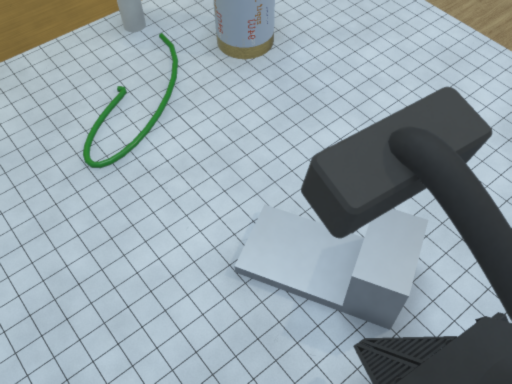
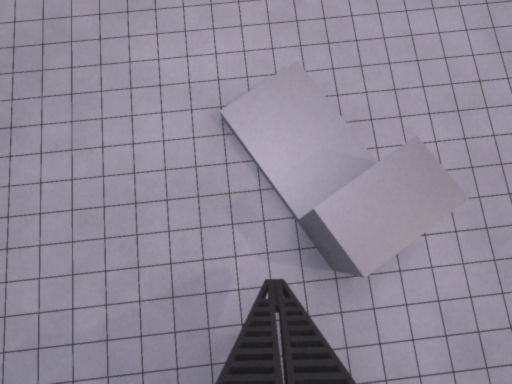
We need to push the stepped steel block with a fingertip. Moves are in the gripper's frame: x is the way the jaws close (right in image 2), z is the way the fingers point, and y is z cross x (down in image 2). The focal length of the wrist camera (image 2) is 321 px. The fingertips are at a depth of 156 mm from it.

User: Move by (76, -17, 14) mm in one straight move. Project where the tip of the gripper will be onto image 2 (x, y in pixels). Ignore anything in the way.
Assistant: (424, 235)

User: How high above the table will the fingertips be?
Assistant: 35 mm

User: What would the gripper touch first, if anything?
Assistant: The stepped steel block

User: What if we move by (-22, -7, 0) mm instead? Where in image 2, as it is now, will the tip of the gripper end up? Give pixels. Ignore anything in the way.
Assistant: (229, 272)

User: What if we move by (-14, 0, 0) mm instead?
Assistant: (245, 283)
